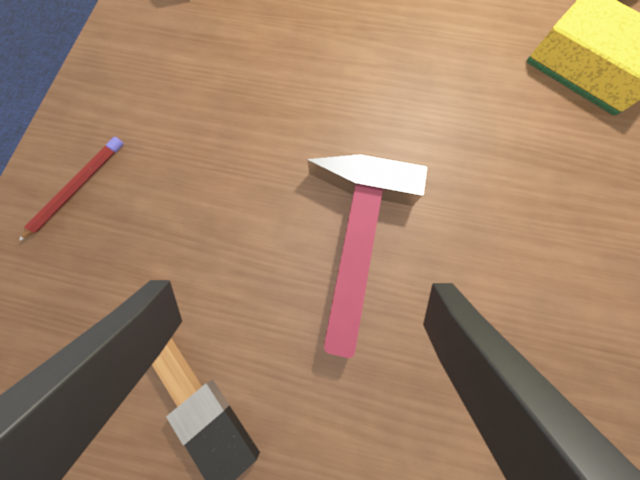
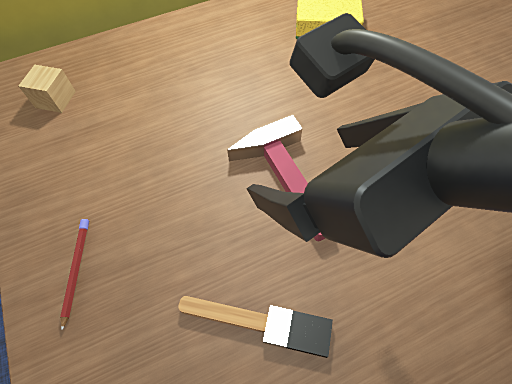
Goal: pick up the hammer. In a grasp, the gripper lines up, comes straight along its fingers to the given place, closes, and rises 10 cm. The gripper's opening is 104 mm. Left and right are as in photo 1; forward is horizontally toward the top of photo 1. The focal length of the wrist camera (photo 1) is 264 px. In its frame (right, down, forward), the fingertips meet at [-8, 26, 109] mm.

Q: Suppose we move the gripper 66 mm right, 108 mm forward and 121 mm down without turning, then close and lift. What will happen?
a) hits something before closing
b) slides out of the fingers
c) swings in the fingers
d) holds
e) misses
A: d

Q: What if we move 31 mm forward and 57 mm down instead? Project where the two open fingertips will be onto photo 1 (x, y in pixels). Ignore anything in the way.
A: [230, 254] and [389, 256]

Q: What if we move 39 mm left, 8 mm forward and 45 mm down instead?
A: [154, 288] and [329, 290]
